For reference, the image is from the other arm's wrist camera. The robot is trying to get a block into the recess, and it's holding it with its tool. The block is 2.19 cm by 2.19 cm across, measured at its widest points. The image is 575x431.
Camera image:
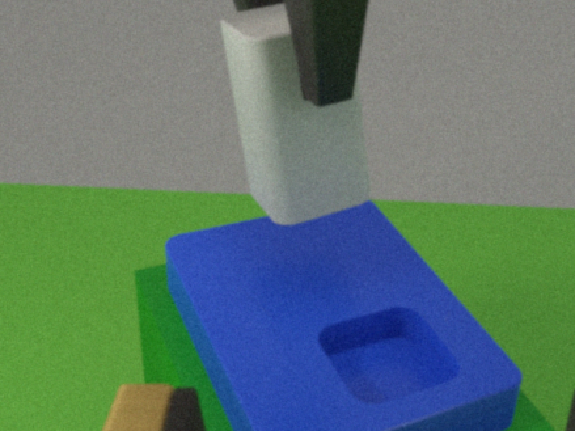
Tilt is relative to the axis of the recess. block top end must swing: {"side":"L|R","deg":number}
{"side":"R","deg":10}
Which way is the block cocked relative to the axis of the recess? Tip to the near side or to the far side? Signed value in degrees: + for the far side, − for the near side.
-5
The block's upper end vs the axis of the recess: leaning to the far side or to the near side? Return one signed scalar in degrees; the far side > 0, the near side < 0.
5
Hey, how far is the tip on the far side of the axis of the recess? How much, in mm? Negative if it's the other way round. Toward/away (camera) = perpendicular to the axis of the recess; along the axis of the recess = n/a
32.3
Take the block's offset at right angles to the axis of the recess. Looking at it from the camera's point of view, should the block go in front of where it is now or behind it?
front
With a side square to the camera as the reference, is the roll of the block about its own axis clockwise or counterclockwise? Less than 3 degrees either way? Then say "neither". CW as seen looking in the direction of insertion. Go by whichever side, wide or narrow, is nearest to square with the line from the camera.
counterclockwise
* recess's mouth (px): (388, 352)
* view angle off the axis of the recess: 47 degrees
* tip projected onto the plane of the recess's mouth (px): (308, 247)
